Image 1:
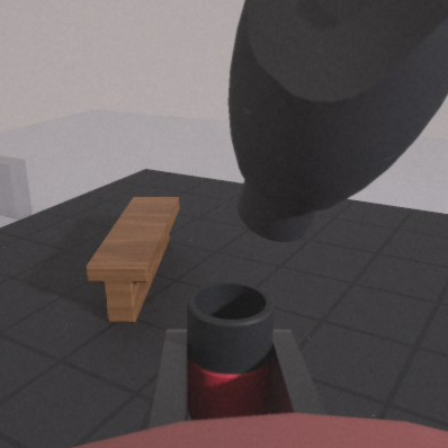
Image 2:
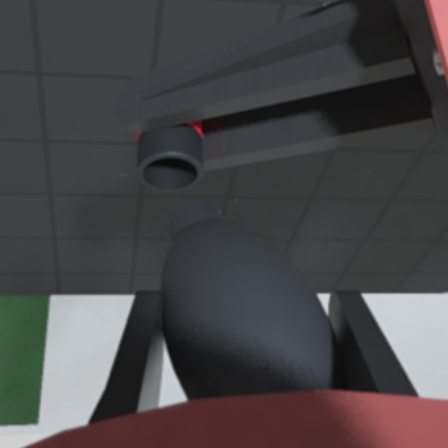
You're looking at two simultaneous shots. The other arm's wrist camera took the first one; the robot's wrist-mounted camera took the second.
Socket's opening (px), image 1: (230, 300)
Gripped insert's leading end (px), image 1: (273, 214)
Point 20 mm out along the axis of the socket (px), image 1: (232, 197)
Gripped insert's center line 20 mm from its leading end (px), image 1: (317, 111)
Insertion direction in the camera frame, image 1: [0.00, 0.95, 0.30]
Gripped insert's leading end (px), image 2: (195, 226)
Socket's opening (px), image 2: (170, 174)
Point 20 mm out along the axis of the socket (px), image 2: (170, 248)
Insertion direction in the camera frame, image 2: [-0.05, -0.75, 0.66]
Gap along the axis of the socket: 20.3 mm
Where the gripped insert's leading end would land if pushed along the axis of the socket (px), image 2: (192, 149)
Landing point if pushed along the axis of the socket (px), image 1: (268, 327)
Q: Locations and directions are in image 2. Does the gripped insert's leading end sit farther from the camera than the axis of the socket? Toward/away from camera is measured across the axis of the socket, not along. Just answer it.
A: No
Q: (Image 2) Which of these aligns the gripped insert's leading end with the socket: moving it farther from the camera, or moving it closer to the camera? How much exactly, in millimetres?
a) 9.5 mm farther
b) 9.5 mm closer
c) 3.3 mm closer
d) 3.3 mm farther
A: a
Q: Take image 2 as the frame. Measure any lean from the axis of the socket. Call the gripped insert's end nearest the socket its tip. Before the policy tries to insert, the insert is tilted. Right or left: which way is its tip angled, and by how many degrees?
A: Left, 14 degrees
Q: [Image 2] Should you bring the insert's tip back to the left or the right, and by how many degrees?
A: The right, 14°
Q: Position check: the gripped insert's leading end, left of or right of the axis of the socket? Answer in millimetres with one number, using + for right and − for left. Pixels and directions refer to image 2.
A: 5.3
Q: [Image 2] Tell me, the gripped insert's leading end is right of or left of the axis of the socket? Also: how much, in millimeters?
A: Right, 5.3 mm
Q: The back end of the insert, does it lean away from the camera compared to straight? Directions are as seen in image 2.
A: No
